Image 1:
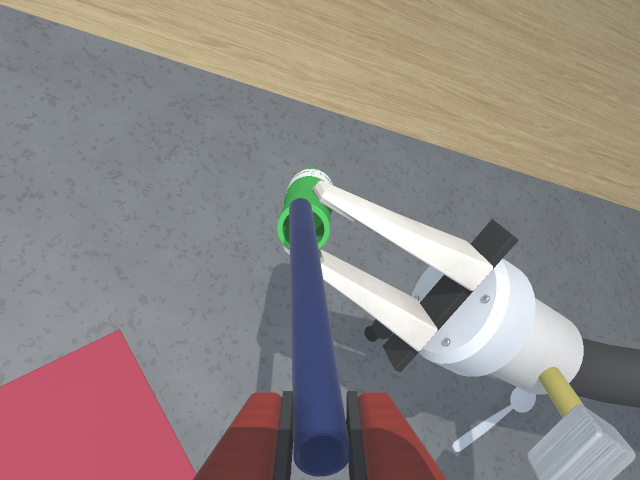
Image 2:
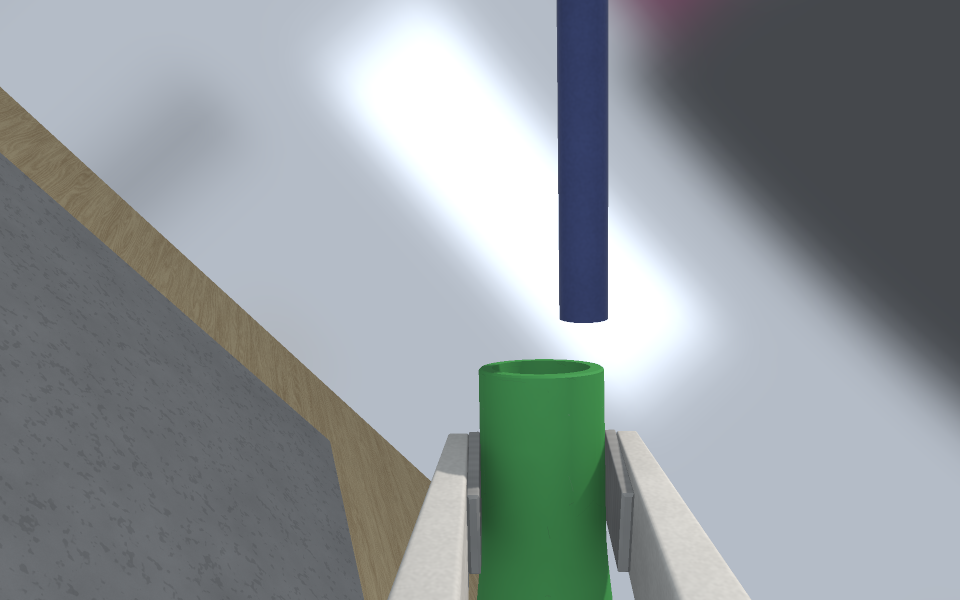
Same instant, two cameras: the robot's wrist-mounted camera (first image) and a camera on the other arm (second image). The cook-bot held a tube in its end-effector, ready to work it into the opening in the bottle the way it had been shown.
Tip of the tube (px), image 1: (300, 209)
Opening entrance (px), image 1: (303, 229)
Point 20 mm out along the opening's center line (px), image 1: (300, 242)
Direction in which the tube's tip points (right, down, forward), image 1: [-0.06, -0.37, 0.93]
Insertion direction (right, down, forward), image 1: [0.03, -0.31, 0.95]
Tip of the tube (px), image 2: (583, 318)
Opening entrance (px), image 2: (540, 366)
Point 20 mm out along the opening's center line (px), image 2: (539, 267)
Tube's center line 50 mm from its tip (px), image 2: (582, 72)
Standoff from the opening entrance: 0.9 cm
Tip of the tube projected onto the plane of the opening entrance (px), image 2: (584, 361)
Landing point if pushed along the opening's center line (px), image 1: (301, 204)
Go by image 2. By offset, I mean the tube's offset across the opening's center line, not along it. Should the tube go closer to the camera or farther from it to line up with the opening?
Closer
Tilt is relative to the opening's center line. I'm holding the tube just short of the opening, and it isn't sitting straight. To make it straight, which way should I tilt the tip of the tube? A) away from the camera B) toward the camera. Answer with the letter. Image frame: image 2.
B
